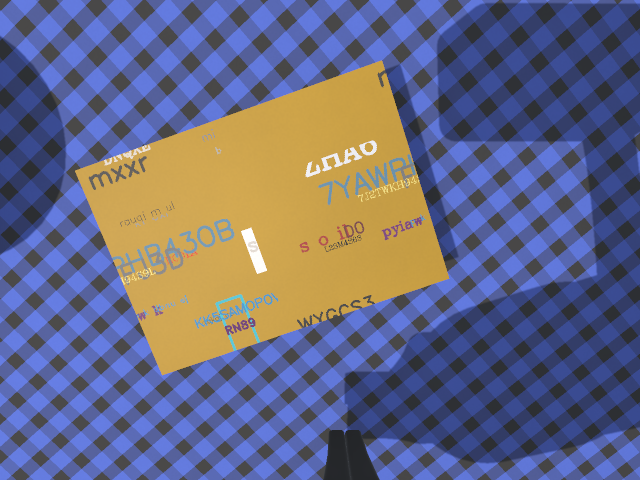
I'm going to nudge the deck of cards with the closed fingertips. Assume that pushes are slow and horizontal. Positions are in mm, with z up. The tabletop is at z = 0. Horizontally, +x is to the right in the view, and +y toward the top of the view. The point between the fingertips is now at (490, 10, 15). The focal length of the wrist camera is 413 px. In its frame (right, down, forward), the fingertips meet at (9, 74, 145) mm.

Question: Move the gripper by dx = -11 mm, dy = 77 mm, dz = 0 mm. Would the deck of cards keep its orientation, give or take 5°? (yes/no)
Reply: no
